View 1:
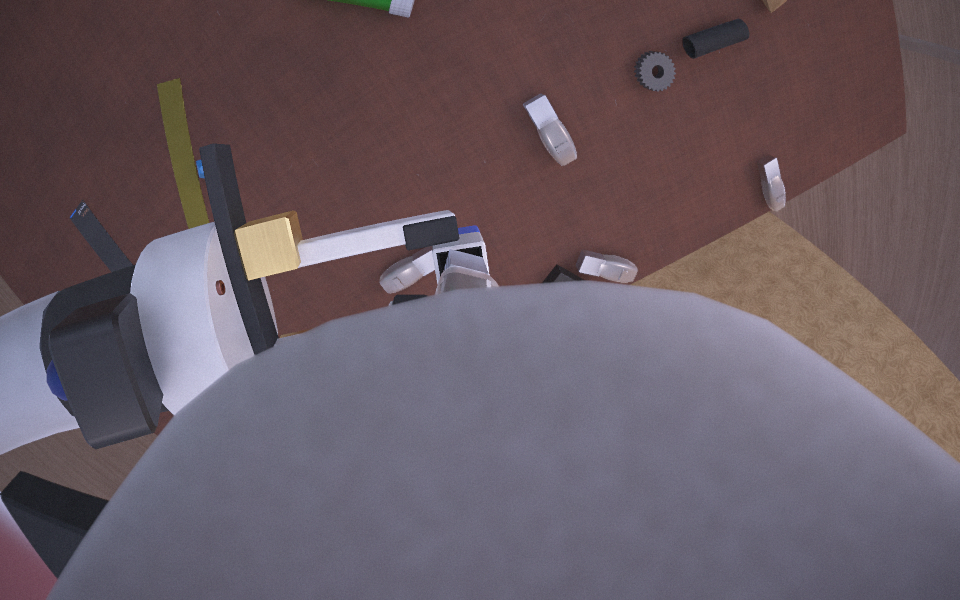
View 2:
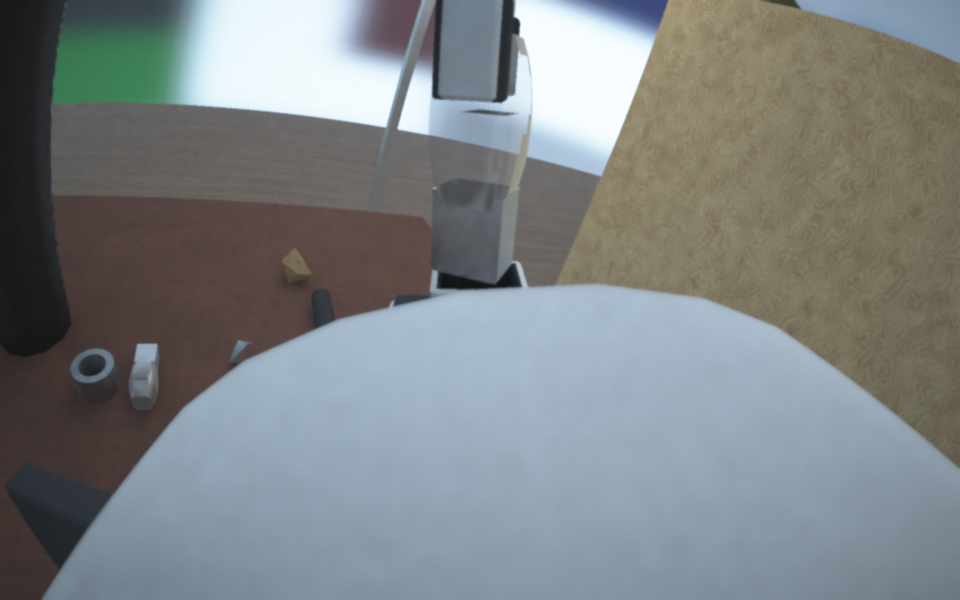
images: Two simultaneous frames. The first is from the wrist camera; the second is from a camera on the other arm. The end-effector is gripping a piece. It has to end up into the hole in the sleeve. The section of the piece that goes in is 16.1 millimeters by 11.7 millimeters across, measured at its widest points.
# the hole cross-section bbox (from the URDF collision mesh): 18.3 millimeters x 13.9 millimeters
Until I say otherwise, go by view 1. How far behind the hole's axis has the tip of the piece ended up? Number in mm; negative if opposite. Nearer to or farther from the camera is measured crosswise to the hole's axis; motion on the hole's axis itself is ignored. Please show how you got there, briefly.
View 1: leading end at [459, 274], hole at [463, 276]
View 2: leading end at [472, 267], hole at [478, 275]
Let g be the gap along the axis, d the offset away from view 1's camera, and s the offset to the right in view 1
s ≈ -0.9 mm
In view 1 it looks -0.9 mm out along the axis: 0.3 g + 0.95 d + 0.01 s = -0.9
In view 2 it looks 1.6 mm out along the axis: 0.9 g + 0.03 d + 0.44 s = 1.6
Solving: g = 2.3 mm, d = -1.7 mm
Answer: -1.7
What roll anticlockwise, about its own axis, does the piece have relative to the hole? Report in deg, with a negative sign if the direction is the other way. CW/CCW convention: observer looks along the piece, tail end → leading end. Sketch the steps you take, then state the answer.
Across its leading end, its midline runs from [444, 270] to [475, 278]
Matched to the hole, that would run from [443, 277] to [475, 272]
So it's rolled about 24° clockwise
Answer: -24
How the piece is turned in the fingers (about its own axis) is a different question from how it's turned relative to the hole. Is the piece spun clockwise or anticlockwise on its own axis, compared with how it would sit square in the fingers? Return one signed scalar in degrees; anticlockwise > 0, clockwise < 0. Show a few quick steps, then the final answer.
Across its leading end, its midline runs from [444, 270] to [475, 278]
Square in the fingers, that would run from [443, 274] to [476, 274]
So it's rolled about 14° clockwise
Answer: -14
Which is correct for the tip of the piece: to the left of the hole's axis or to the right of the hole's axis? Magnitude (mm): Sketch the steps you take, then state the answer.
Leading end at [459, 274], hole at [463, 276]
Gap along the axis ≈ 2.3 mm
Pushed straight in, it lands at [459, 272]
Its miss has a component of 2.7 px to the left
Scale that way ≈ 2.87 px/mm
Offset = 2.7 / 2.87 = 0.9 mm
Answer: left, 0.9 mm
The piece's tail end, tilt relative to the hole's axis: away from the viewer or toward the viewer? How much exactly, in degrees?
0 degrees
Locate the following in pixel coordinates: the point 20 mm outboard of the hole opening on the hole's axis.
[466, 296]
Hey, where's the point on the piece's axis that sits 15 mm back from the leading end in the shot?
[461, 288]
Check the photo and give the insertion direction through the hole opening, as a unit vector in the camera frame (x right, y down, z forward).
[-0.08, -0.35, 0.93]
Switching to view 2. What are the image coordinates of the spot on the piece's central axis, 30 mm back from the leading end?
[480, 142]
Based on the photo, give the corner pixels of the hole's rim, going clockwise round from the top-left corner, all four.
[441, 261], [512, 264], [519, 289], [440, 287]
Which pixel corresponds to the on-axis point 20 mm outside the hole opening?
[484, 195]
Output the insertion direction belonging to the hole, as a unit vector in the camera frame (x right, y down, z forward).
[-0.06, 0.87, 0.49]
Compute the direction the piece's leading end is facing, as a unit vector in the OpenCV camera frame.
[-0.06, 0.87, 0.49]
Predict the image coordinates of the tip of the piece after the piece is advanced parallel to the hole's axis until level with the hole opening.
[471, 276]
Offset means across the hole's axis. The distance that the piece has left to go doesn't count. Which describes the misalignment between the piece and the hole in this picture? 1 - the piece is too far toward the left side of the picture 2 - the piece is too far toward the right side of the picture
1
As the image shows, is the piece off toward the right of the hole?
No
